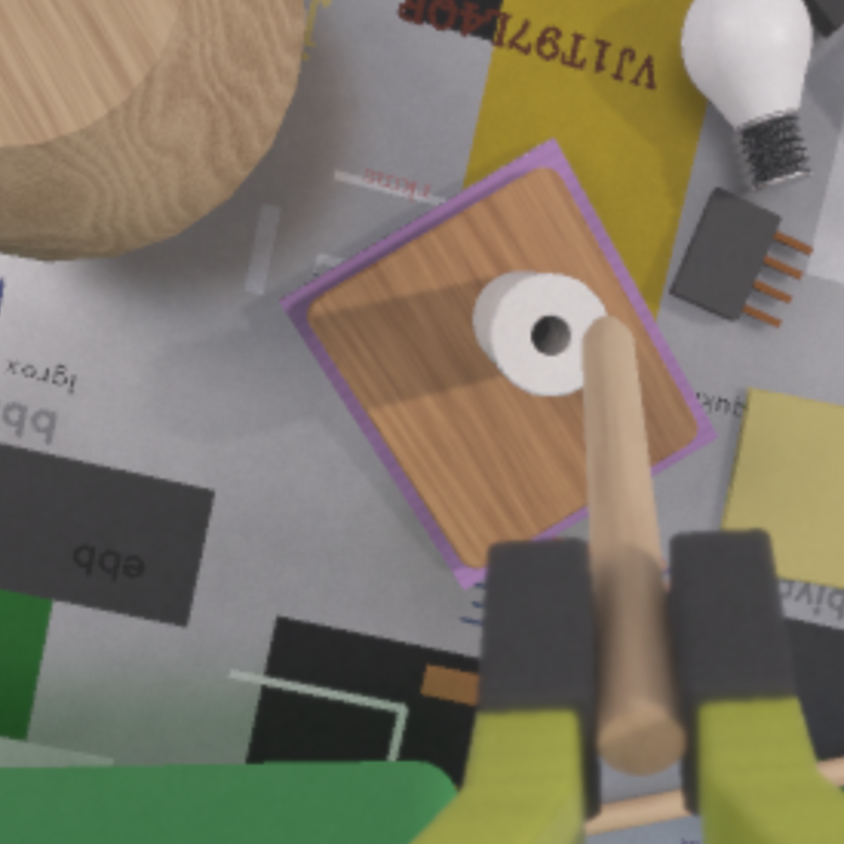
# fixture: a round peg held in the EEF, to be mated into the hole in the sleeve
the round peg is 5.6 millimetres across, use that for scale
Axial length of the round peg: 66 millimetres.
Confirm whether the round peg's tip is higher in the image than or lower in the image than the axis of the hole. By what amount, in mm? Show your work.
Tip at (606, 331), hole at (550, 336)
Gap along the axis ≈ 51.4 mm
Pushed straight in, it lands at (553, 312)
Its miss has a component of 23.3 px toward the top of the picture
Scale that way ≈ 6.82 px/mm
Offset = 23.3 / 6.82 = 3.4 mm
=> higher, 3.4 mm
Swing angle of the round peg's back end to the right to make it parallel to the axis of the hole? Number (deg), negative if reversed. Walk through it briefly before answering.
Tip at (606, 331)
50 mm back along its center line: (629, 600)
If it were straight, that would be at (715, 370)
The difference has a component of 74.3 px to the left
At about 13.39 px/mm, that's 74.3 / 13.39 = 5.5 mm
Its back end leans asin(5.5 / 50) = 6° that way, so its tip points to the right
=> 6
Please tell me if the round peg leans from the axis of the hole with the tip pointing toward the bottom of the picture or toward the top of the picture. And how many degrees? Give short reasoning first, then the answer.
Tip at (606, 331)
50 mm back along its center line: (629, 600)
If it were straight, that would be at (715, 370)
The difference has a component of 235.8 px toward the bottom of the picture
At about 13.46 px/mm, that's 235.8 / 13.46 = 17.5 mm
Its back end leans asin(17.5 / 50) = 20° that way, so its tip points toward the top of the picture
=> up, 20°
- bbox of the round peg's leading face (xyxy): [589, 315, 624, 347]
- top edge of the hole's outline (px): (550, 315)
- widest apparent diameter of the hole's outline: 41 px
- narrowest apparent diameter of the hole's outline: 40 px
